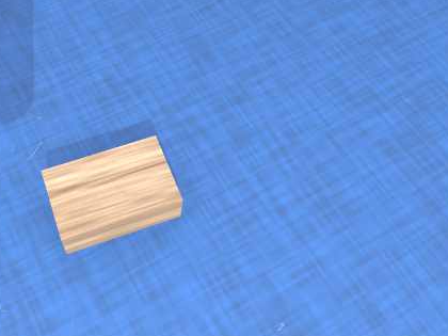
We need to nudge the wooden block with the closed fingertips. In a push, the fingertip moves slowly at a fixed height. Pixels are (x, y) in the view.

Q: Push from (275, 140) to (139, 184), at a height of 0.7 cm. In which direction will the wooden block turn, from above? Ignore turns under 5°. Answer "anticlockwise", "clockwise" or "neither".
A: neither
